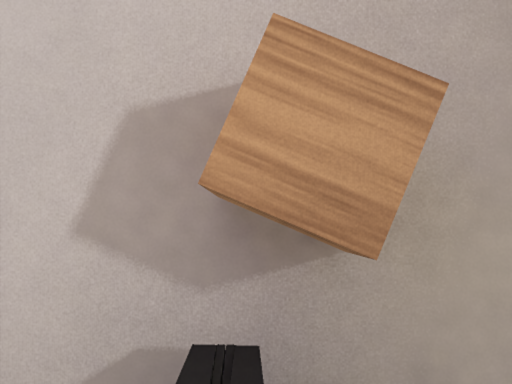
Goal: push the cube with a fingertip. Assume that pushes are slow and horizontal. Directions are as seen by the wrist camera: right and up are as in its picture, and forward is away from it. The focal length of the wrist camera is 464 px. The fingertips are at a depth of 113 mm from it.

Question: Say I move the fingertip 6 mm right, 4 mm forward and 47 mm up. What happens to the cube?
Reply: It slides, and turns clockwise by about 20° (seen from above).
